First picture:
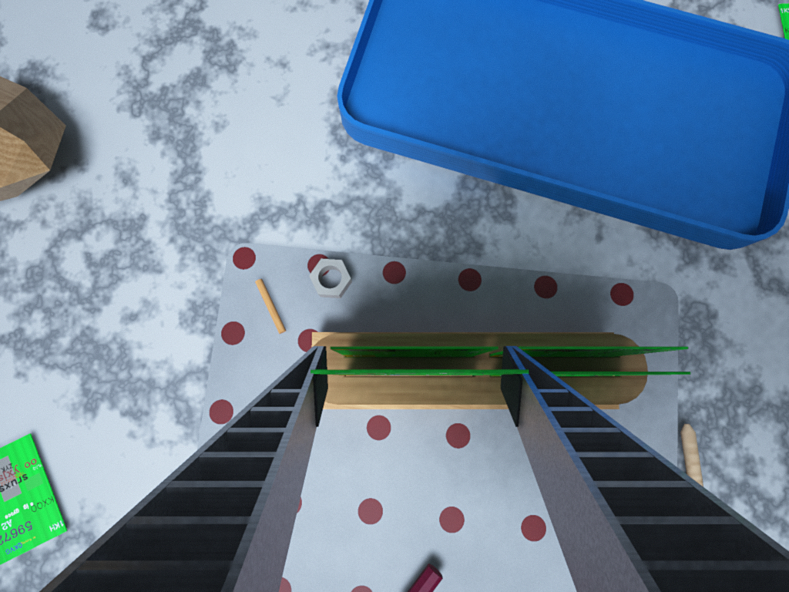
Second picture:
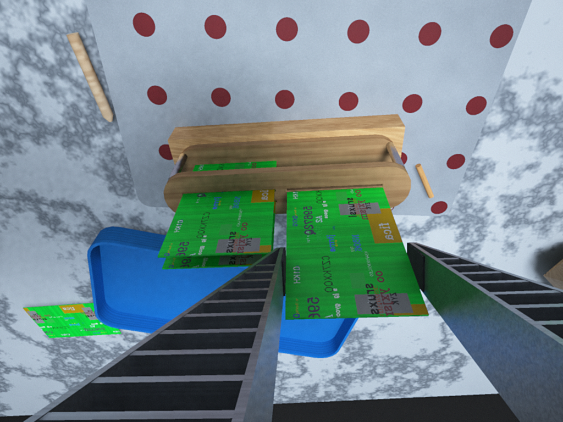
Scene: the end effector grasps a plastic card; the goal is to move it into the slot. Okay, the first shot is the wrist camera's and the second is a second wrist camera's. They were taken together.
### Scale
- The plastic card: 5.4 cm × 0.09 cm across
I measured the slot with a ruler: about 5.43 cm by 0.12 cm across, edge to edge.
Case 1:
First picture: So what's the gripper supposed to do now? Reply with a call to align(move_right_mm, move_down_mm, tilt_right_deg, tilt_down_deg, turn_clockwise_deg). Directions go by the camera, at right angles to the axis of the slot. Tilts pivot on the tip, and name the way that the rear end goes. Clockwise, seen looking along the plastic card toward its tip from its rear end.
align(0.1, 0.0, 0, 0, 0)
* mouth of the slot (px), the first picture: (409, 374)
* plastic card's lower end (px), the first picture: (409, 374)
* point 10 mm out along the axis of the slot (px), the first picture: (410, 374)
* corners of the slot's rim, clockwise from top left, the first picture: (347, 373), (471, 373), (471, 375), (347, 375)
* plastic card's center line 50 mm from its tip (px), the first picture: (414, 373)
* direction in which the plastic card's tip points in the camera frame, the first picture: [0.00, 0.16, 0.99]
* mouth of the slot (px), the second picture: (334, 187)
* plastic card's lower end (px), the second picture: (334, 190)
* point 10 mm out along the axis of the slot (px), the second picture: (335, 197)
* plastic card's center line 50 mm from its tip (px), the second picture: (345, 251)
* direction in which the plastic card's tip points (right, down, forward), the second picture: [0.02, -0.61, 0.79]
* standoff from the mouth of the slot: 2.4 mm
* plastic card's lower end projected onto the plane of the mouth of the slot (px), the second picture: (334, 187)
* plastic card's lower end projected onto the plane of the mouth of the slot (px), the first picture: (409, 374)

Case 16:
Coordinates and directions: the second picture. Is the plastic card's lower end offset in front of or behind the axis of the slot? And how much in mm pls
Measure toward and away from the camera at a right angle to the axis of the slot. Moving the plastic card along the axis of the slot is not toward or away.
0.0 mm
